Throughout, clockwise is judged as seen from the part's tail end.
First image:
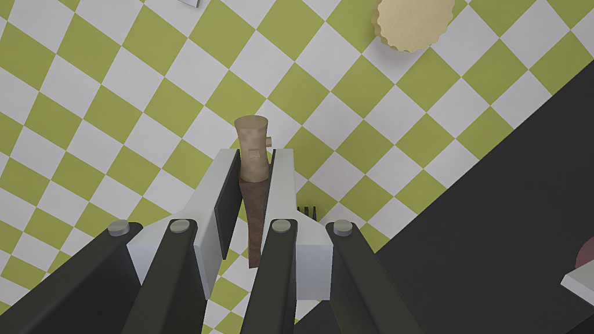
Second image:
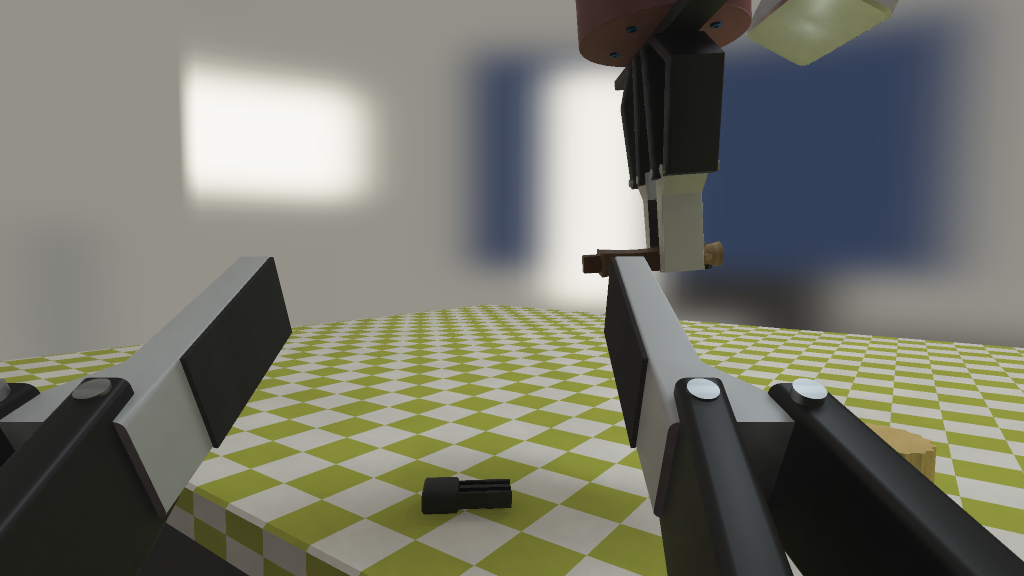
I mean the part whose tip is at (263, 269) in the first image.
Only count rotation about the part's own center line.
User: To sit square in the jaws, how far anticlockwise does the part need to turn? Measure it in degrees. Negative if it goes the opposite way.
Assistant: -10.6
